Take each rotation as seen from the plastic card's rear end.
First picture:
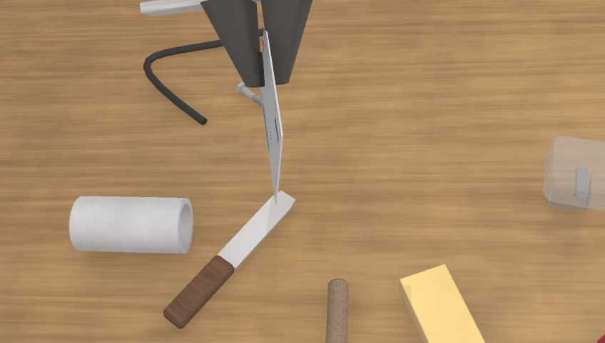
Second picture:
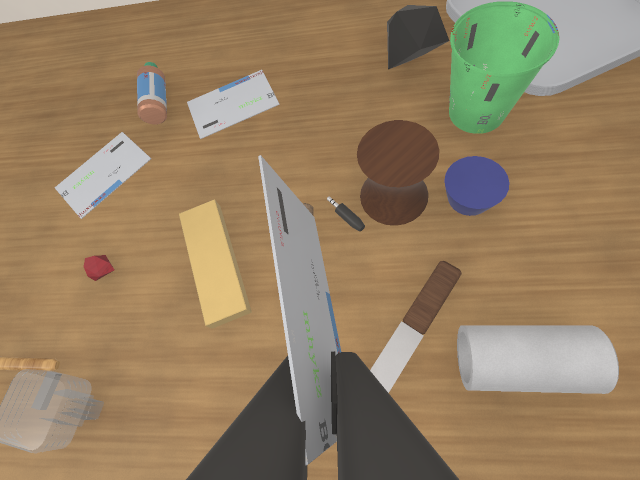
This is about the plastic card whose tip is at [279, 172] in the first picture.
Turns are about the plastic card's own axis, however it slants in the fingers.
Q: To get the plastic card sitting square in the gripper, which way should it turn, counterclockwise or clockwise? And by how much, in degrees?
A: Clockwise, 17°
